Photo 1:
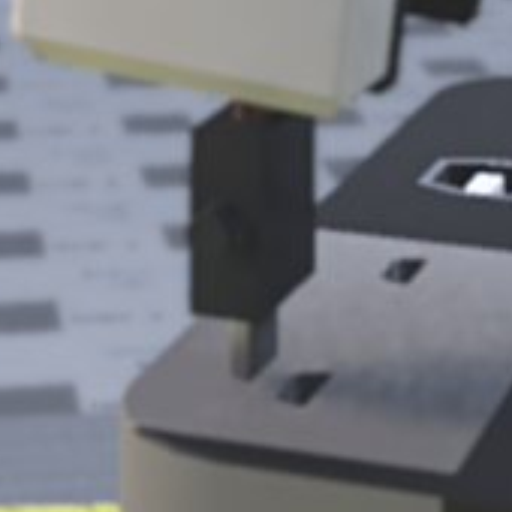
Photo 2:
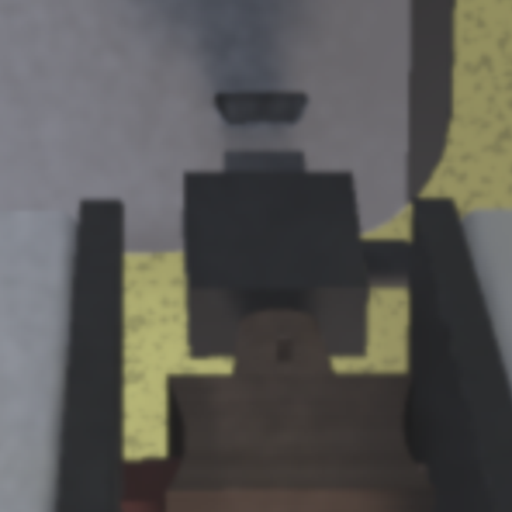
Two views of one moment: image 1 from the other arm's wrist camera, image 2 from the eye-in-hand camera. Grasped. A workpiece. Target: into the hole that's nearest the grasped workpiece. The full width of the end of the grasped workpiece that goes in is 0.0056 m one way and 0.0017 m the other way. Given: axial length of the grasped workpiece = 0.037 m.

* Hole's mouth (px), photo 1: [301, 386]
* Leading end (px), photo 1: [253, 367]
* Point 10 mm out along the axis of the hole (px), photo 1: [303, 247]
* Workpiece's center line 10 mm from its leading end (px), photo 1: [254, 228]
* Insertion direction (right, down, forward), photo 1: [0.00, 0.95, 0.32]
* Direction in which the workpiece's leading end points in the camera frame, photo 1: [0.00, 0.95, 0.32]
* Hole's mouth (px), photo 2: [261, 109]
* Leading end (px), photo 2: [262, 160]
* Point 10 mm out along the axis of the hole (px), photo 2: [269, 190]
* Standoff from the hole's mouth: 0.09 cm
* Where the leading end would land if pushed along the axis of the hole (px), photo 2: [262, 153]
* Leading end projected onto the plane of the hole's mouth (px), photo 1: [253, 379]
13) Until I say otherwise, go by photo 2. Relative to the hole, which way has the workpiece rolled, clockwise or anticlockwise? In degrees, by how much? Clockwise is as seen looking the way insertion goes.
1° clockwise
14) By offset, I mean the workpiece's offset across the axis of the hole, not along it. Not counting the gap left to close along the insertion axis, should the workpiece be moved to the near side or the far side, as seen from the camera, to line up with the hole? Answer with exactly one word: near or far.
near
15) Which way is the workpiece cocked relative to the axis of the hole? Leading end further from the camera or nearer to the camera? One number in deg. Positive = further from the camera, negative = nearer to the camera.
0
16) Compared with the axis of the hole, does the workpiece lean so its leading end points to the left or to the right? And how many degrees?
0°
